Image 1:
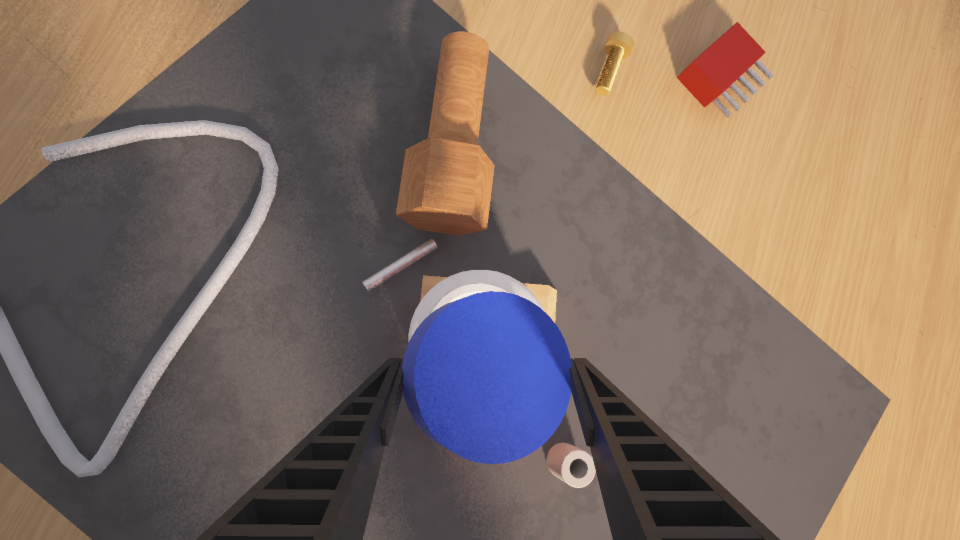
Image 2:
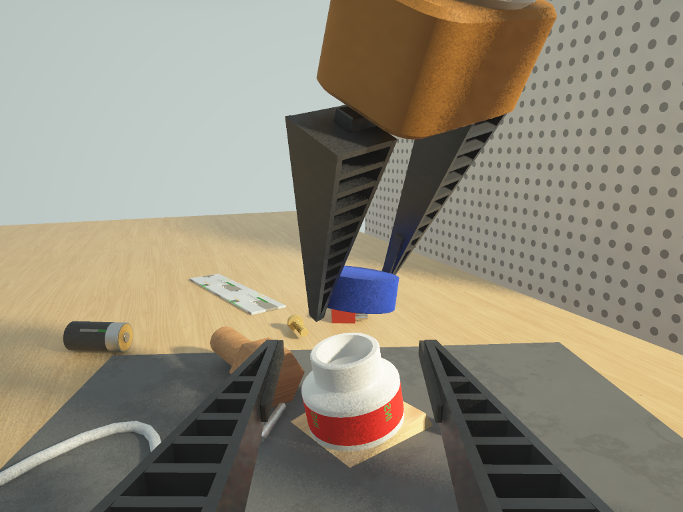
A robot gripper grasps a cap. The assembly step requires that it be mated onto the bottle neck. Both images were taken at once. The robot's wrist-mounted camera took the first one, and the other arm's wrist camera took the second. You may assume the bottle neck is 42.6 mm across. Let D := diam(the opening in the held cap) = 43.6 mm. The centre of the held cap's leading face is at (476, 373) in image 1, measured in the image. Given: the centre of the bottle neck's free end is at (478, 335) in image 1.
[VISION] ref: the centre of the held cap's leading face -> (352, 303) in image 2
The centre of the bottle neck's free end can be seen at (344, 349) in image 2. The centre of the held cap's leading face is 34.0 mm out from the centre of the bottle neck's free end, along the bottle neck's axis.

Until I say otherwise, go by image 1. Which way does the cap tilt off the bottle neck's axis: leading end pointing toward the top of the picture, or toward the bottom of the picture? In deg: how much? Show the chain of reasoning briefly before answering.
Leading end at (476, 373)
10 mm back along its center line: (487, 374)
If it were straight, that would be at (476, 373)
The difference has a component of 1.0 px toward the bottom of the picture
At about 3.42 px/mm, that's 1.0 / 3.42 = 0.3 mm
Its rear end leans asin(0.3 / 10) = 2° that way, so its leading end points toward the top of the picture
Answer: 2° up
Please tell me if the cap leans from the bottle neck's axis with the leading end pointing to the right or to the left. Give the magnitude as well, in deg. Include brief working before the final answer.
Leading end at (476, 373)
10 mm back along its center line: (487, 374)
If it were straight, that would be at (476, 373)
The difference has a component of 11.6 px to the right
At about 3.36 px/mm, that's 11.6 / 3.36 = 3.5 mm
Its rear end leans asin(3.5 / 10) = 20° that way, so its leading end points to the left
Answer: 20° left
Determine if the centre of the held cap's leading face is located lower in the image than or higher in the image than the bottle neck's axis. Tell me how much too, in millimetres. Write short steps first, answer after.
Leading end at (476, 373), bottle neck at (478, 335)
Gap along the axis ≈ 34.0 mm
Pushed straight on, it lands at (478, 373)
Its miss has a component of 38.1 px toward the bottom of the picture
Scale that way ≈ 2.65 px/mm
Offset = 38.1 / 2.65 = 14.4 mm
Answer: 14.4 mm lower
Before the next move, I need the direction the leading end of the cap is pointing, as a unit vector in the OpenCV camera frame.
[-0.33, 0.16, 0.93]
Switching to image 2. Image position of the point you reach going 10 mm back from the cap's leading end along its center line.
(354, 286)
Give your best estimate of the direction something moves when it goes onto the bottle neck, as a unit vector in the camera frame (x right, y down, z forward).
[0.15, 0.93, 0.32]
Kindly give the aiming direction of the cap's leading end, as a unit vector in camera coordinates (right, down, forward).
[-0.12, 0.99, 0.11]
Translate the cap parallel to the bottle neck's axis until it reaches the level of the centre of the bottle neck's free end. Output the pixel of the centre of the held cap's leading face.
(361, 355)
